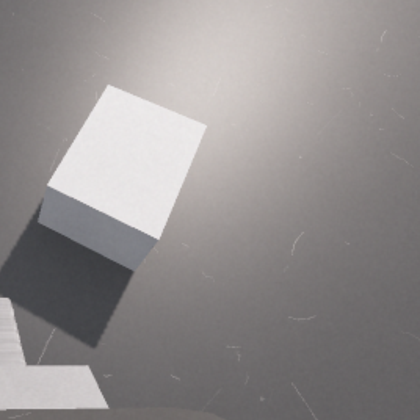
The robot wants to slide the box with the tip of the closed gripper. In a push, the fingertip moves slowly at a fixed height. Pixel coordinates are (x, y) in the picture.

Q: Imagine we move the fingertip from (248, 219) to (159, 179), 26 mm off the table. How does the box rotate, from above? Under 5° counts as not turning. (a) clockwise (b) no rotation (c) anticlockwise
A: b
